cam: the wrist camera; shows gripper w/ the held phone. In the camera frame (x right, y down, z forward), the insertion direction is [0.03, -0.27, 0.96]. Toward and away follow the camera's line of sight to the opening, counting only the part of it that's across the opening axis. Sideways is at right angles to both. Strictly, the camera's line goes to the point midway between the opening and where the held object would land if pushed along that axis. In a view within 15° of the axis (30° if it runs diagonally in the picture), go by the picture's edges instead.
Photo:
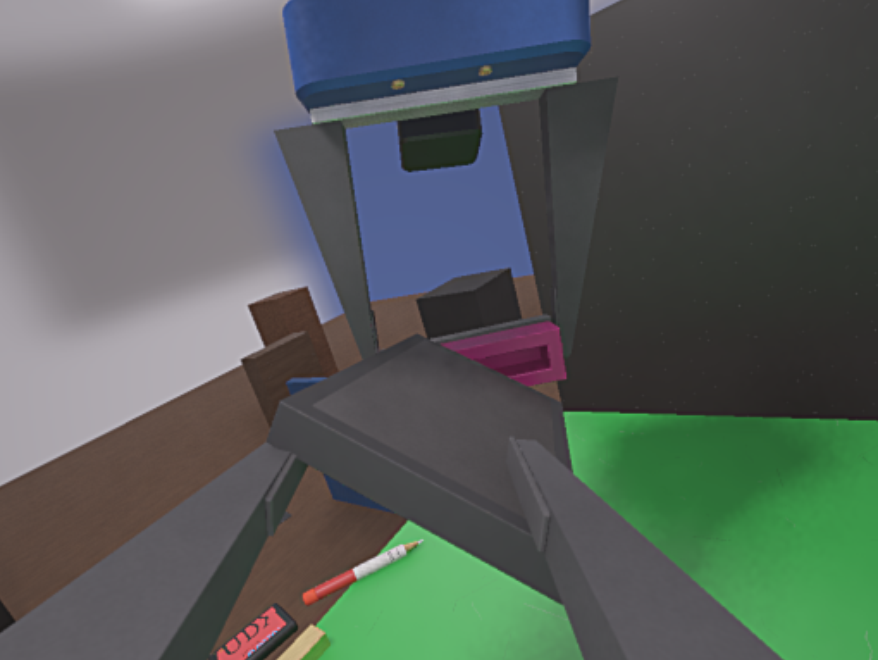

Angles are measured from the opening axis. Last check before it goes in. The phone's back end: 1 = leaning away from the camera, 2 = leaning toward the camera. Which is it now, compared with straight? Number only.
2
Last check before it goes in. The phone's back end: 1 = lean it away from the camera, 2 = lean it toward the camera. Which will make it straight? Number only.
1
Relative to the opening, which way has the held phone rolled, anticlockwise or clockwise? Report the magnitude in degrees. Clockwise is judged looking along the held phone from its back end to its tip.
35.5° clockwise
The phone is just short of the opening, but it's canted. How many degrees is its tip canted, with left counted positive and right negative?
-11.1°
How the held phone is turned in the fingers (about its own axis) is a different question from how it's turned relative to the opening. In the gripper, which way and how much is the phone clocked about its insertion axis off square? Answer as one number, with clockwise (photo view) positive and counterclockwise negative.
20.5°
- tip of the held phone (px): (482, 377)
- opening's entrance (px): (472, 372)
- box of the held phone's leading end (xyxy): [408, 333, 561, 423]
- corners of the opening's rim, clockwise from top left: (396, 377), (547, 345), (550, 368), (401, 399)
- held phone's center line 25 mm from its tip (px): (474, 391)
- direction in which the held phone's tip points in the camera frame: [0.27, -0.19, 0.94]
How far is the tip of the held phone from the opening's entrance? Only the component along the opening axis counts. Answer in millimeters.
Can't tell exactly from this far: roughly 4 to 26 mm. A closer look would settle it.
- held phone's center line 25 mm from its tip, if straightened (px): (490, 396)
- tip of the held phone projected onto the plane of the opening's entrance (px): (479, 371)
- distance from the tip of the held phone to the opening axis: 3.1 mm
